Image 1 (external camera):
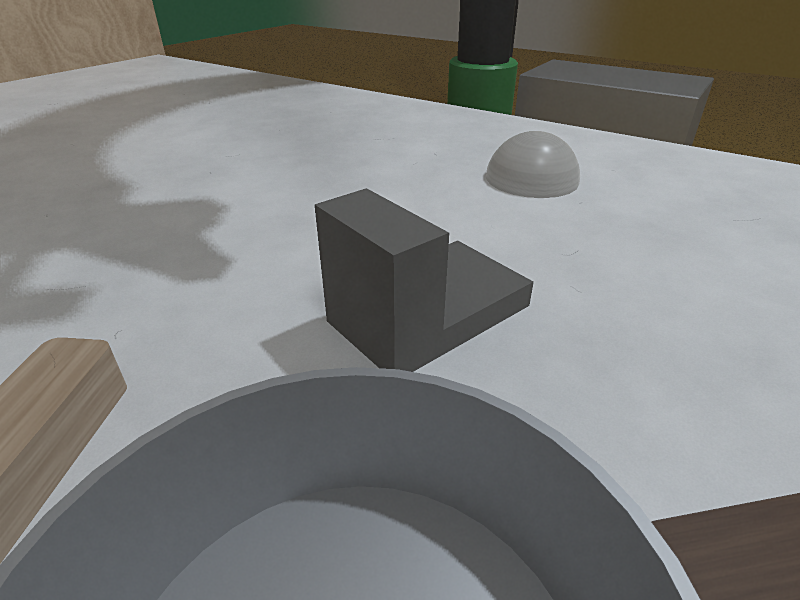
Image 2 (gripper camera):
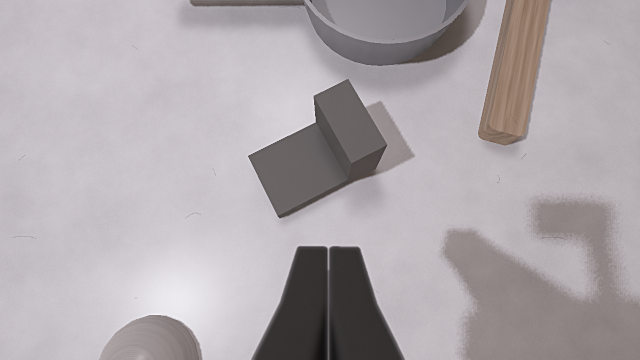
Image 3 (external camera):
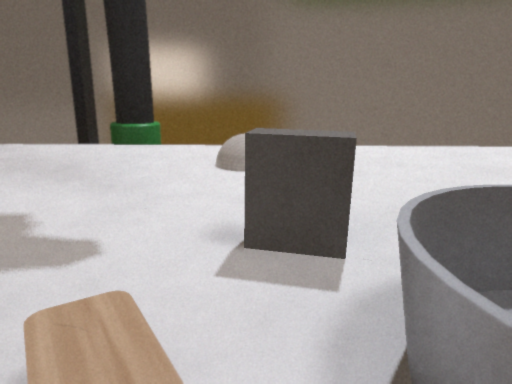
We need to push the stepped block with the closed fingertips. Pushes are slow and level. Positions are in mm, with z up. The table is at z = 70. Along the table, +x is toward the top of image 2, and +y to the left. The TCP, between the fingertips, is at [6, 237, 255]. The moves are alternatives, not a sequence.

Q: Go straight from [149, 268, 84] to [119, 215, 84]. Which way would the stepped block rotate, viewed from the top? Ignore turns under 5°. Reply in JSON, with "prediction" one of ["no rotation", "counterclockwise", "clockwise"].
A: {"prediction": "clockwise"}

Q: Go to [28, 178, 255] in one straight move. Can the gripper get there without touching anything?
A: Yes

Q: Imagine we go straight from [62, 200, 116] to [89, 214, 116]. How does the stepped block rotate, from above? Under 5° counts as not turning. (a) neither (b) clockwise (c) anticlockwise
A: c

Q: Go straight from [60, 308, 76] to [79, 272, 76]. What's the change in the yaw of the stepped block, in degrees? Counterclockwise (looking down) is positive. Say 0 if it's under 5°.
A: 0

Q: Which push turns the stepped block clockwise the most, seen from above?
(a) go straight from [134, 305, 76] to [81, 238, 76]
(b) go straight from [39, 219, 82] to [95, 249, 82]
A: (b)
